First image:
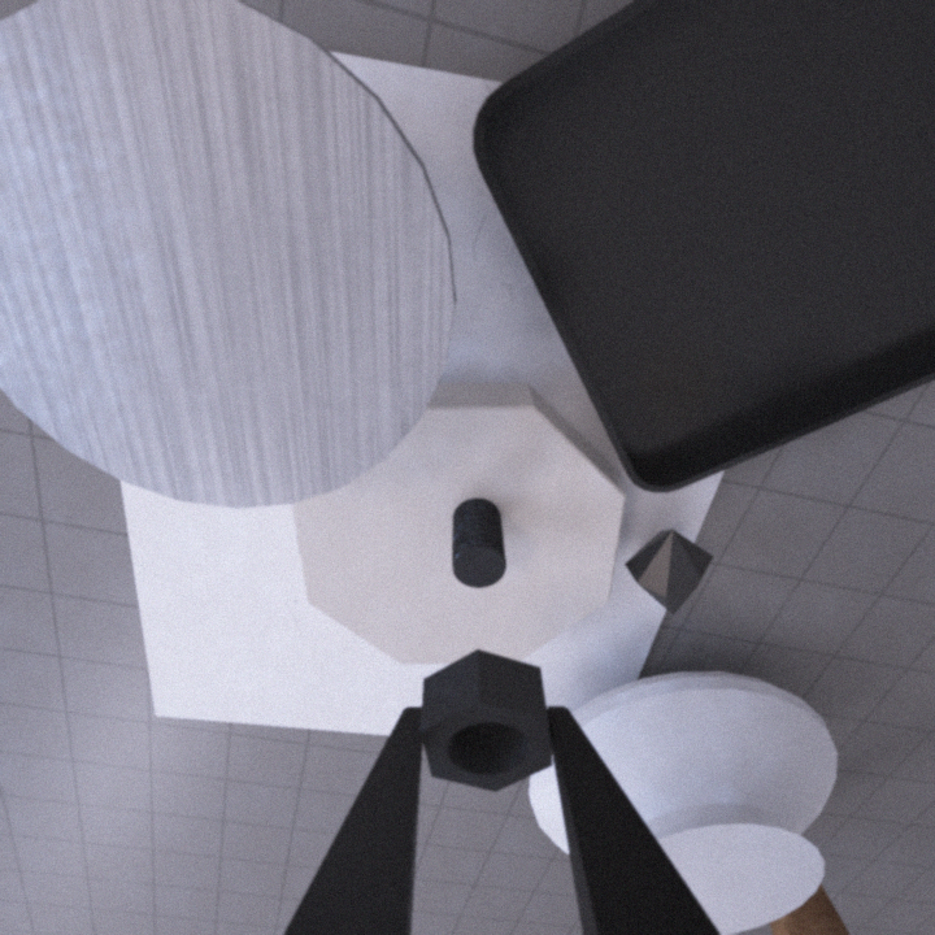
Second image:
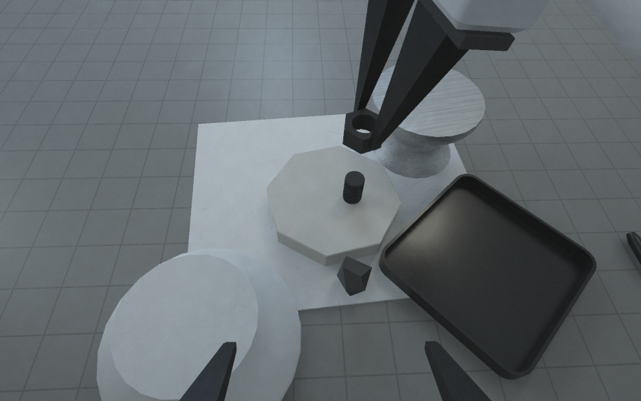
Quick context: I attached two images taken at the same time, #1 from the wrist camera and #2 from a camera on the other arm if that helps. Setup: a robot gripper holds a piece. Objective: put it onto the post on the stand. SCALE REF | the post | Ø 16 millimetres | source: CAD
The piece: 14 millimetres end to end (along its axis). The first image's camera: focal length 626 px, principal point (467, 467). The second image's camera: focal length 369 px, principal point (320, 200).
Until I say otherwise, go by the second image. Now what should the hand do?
It's lined up and straight, so push it straight on.
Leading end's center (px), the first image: (485, 694)
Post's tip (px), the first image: (479, 568)
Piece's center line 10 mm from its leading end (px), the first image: (487, 733)
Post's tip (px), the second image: (355, 178)
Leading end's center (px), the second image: (362, 138)
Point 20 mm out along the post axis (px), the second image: (357, 161)
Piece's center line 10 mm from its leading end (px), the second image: (363, 127)
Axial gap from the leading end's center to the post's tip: 44 mm
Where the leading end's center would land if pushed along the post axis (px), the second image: (355, 178)
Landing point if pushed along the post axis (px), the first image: (479, 567)
